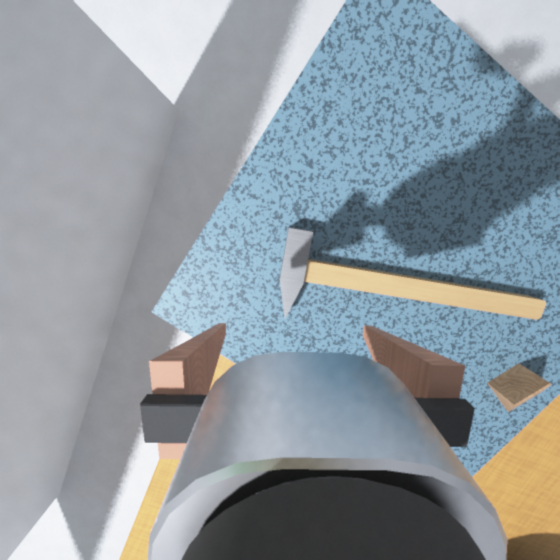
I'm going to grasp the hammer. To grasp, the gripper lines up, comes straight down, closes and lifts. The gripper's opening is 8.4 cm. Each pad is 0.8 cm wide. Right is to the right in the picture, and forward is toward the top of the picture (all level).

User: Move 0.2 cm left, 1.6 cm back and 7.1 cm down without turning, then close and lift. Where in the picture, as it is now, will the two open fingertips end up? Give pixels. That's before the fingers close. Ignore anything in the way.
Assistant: (240, 313) and (336, 314)

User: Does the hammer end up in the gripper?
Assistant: No

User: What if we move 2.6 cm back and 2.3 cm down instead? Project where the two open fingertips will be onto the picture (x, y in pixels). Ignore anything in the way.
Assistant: (233, 349) and (351, 351)

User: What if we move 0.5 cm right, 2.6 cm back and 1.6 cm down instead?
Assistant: (239, 354) and (361, 356)

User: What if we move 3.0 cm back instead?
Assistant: (227, 373) and (359, 374)

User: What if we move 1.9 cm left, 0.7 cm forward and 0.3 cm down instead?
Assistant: (195, 316) and (332, 318)

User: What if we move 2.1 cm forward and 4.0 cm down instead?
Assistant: (235, 279) and (349, 281)

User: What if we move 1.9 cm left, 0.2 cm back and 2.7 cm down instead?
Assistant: (207, 315) and (325, 316)

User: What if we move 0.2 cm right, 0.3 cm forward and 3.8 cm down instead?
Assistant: (237, 304) and (350, 305)

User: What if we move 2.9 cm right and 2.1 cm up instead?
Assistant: (272, 343) and (428, 346)
